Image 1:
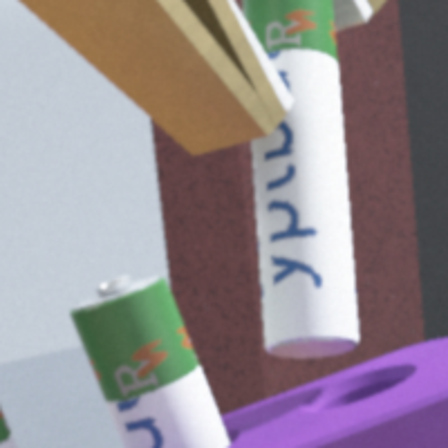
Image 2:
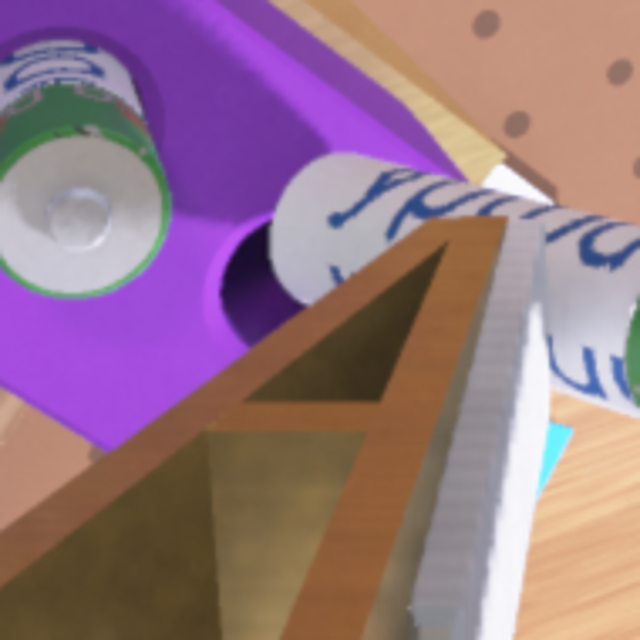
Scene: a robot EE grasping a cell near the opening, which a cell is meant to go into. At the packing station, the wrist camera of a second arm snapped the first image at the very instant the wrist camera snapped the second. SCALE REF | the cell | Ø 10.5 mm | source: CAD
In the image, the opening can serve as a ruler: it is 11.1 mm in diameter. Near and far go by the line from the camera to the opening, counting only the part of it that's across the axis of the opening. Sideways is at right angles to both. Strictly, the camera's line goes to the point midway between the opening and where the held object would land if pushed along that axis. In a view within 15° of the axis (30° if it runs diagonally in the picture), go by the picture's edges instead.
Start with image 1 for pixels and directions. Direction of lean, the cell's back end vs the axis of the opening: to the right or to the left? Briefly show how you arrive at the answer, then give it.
Tip at (312, 349)
30 mm back along its center line: (294, 97)
If it were straight, that would be at (218, 91)
The difference has a component of 71.2 px to the right
At about 8.93 px/mm, that's 71.2 / 8.93 = 8.0 mm
Its back end leans asin(8.0 / 30) = 15° that way, so its tip points to the left
Answer: Right

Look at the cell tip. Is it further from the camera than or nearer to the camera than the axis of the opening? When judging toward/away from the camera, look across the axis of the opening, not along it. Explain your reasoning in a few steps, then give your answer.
Image 1: tip at (312, 349), opening at (359, 387)
Image 2: tip at (332, 228), opening at (302, 292)
Let g be the gap along the axis, d the offset away from image 1's camera, and s the offset to the right in image 1
s ≈ -3.4 mm
In image 1 it looks 5.8 mm out along the axis: 0.98 g + 0.2 d = 5.8
In image 2 it looks 3.6 mm across the axis (right is positive): 0.92 d + 0.39 s = 3.6
Solving: g = 4.8 mm, d = 5.4 mm
Answer: Further

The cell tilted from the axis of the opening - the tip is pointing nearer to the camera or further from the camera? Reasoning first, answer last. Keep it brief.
If it were straight, the cell would be seen about 80° from end-on
It's seen about 102° from end-on
Its back end leans 102 - 80 = 22° further from the camera, so its tip points nearer to the camera
Answer: Nearer

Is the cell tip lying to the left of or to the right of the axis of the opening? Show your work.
Tip at (312, 349), opening at (359, 387)
Gap along the axis ≈ 4.8 mm
Pushed straight in, it lands at (327, 388)
Its miss has a component of 30.6 px to the left
Scale that way ≈ 8.92 px/mm
Offset = 30.6 / 8.92 = 3.4 mm
Answer: Left
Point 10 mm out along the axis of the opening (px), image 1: (328, 302)
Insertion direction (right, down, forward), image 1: [0.31, 0.92, 0.25]
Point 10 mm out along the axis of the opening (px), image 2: (327, 346)
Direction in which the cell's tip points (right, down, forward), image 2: [-0.73, -0.10, 0.68]
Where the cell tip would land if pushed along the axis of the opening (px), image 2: (319, 206)

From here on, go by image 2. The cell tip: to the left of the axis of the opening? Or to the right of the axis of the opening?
Right

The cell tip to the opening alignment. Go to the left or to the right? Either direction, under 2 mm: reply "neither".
Left
